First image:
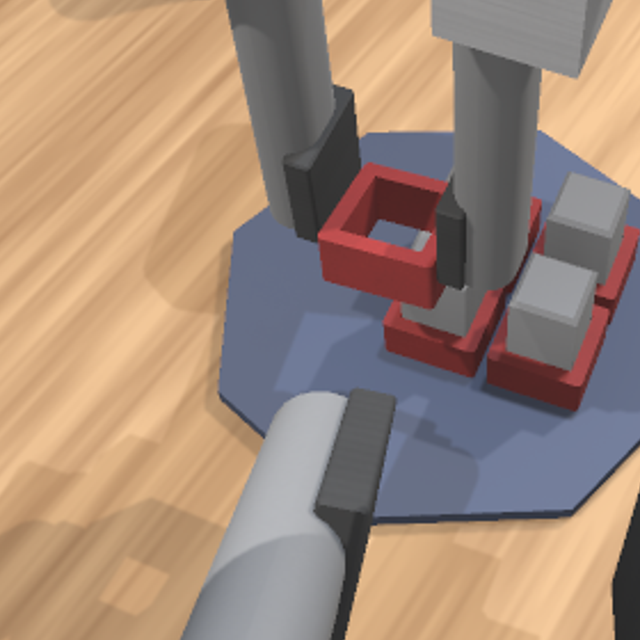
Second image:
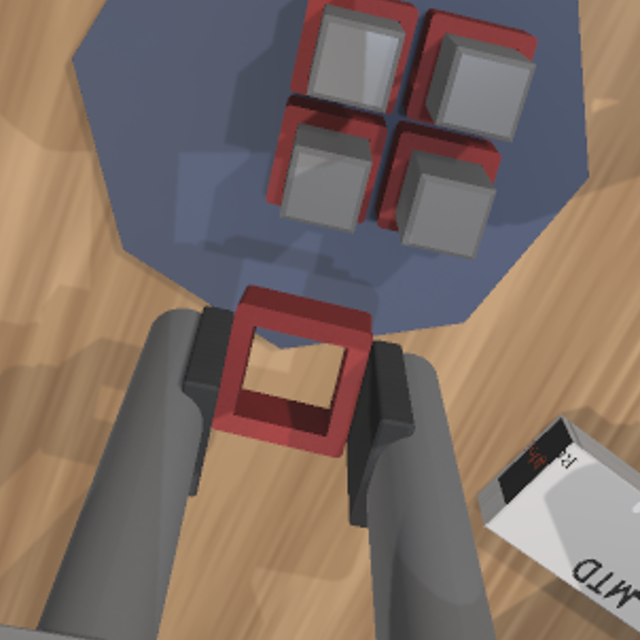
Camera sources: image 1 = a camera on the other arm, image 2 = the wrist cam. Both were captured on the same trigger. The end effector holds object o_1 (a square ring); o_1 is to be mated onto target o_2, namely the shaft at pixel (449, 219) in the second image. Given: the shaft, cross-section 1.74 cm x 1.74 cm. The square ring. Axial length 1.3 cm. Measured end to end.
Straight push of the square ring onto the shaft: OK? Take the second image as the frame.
Not yet. Swing the square ring's rear end 8 deg to the far side, pivoting on its leading end. Shift the square ring 35.6 mm right and 14.1 mm to the near side. Then push it straight on.
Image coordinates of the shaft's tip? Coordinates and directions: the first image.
(554, 285)
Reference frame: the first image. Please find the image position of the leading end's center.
(400, 255)
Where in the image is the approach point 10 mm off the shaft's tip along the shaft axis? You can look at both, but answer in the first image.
(556, 261)
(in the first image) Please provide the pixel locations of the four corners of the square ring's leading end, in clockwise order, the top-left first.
(370, 204), (476, 232), (432, 311), (320, 280)
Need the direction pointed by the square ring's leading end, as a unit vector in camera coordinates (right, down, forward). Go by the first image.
[-0.04, 0.69, 0.72]
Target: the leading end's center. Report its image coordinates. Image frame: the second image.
(295, 357)
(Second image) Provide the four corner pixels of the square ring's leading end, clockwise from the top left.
(246, 283), (373, 313), (342, 429), (220, 400)
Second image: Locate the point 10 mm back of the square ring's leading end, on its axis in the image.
(291, 376)
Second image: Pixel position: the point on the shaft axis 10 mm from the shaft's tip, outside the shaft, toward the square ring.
(455, 235)
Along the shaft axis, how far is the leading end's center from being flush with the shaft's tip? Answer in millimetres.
30.5 mm
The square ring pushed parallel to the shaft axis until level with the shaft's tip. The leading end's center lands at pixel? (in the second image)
(301, 294)
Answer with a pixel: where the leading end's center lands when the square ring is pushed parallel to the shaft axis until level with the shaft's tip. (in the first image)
(405, 333)
